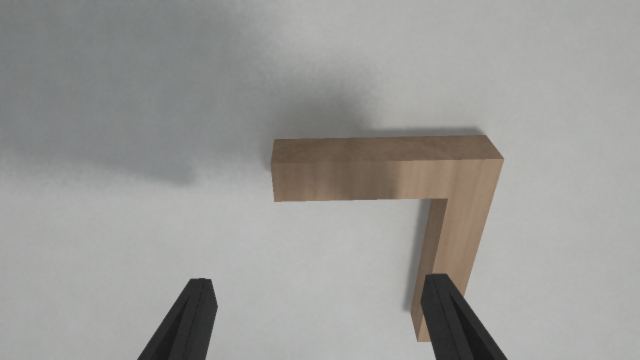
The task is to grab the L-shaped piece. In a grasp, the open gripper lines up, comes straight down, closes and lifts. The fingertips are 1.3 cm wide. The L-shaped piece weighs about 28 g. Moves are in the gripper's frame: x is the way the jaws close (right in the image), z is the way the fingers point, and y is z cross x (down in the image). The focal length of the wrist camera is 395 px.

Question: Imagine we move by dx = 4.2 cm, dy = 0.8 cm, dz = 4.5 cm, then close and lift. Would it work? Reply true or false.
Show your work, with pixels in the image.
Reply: Open fingertips: [343, 215] and [496, 212]
Their height above the table: 0.6 cm
Way in: clear.
The fingers overlap it by 1.1 cm from their tips.
Width at the pads: 1.5 cm
Once gripped, the pads press on it head-on.
Weight: about 28 g
Center of mass: [417, 223], 1.5 cm horizontally from the middle of where it's gripped
The pads can hold that.
Answer: true

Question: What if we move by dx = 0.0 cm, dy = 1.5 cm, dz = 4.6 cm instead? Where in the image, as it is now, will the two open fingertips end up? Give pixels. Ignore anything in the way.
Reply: [243, 227] and [392, 224]

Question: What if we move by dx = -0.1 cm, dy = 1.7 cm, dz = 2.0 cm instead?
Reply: [231, 279] and [402, 275]
